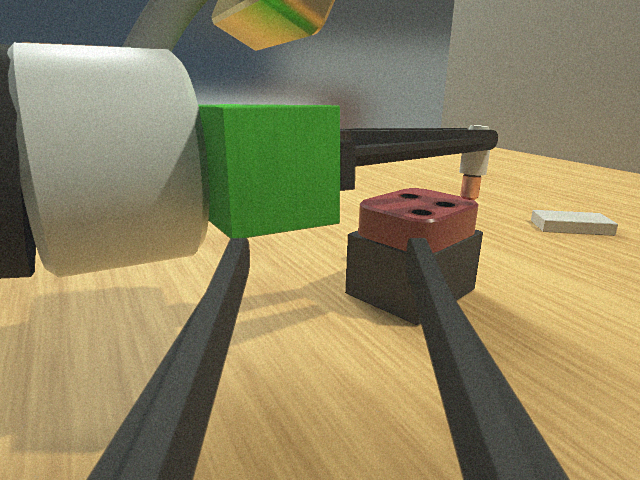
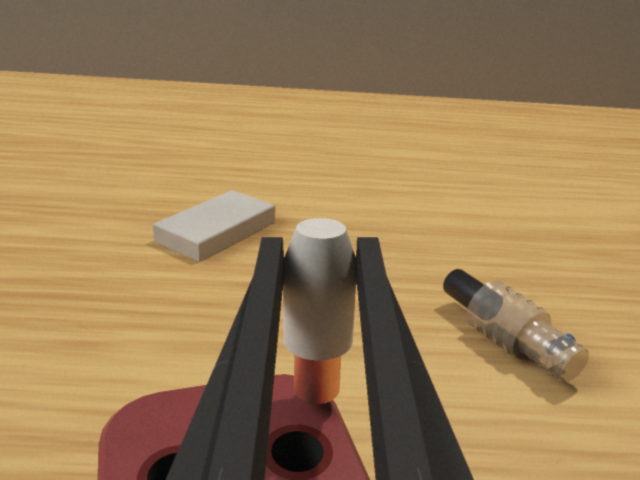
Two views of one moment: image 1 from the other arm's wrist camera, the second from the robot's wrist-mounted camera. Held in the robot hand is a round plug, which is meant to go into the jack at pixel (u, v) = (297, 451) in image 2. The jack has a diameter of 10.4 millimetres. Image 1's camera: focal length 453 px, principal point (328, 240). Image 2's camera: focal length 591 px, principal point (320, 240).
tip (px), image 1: (468, 198)
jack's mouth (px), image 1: (445, 204)
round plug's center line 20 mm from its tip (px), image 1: (474, 162)
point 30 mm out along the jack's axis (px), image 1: (452, 149)
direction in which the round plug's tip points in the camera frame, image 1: [-0.05, 0.96, 0.29]
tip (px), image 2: (316, 393)
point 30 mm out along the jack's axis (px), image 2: (304, 327)
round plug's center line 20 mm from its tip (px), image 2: (318, 314)
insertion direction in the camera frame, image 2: [-0.06, 0.88, 0.47]
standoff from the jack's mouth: 2.7 mm
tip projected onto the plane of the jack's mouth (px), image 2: (315, 403)
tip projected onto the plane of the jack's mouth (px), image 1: (468, 203)

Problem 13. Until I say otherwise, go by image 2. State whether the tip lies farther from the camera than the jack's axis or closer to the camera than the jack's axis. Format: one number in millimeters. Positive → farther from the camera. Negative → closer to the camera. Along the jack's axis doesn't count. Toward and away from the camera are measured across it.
13.6

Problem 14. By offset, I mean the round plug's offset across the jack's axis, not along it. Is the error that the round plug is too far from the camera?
Yes

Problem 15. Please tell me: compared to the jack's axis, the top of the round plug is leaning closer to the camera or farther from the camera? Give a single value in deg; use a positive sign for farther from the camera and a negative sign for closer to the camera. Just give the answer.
2.9

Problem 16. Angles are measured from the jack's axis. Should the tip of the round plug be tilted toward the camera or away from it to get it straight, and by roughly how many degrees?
Away from the camera, 2.9°
